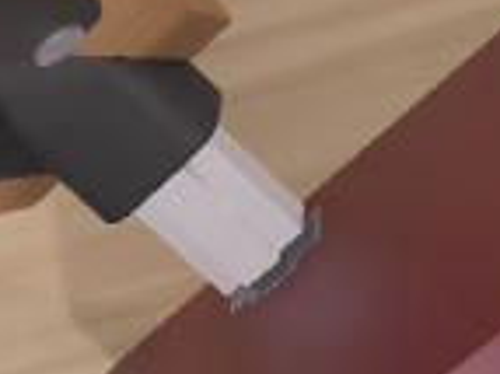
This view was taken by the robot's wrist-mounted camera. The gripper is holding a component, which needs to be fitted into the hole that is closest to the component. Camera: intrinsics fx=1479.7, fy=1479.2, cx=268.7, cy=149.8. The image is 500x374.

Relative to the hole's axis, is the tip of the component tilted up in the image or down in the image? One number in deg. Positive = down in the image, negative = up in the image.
0
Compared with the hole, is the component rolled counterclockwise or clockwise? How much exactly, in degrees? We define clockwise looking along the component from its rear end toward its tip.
0 degrees
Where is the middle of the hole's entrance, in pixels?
x=276, y=258
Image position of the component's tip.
x=266, y=251
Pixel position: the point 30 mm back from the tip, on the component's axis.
x=66, y=65
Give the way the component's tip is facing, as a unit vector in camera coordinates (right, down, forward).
[0.70, 0.67, 0.24]
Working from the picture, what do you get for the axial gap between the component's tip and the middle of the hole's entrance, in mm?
1.3 mm
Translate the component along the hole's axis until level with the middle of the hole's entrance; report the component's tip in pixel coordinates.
x=275, y=259
